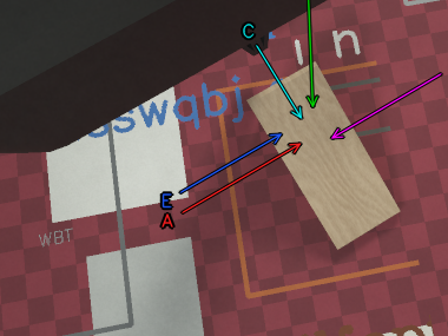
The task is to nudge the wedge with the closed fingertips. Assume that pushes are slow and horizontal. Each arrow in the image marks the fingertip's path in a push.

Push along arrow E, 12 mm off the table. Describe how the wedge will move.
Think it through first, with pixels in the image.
The push goes from [180, 192] to [280, 134].
In the image, it goes mostly right.
The center of mass is at [316, 143].
The push's line passes above the center of mass.
Pushing right, above the center of mass, turns it clockwise.
Answer: It slides, and turns clockwise by about 10° (seen from above).
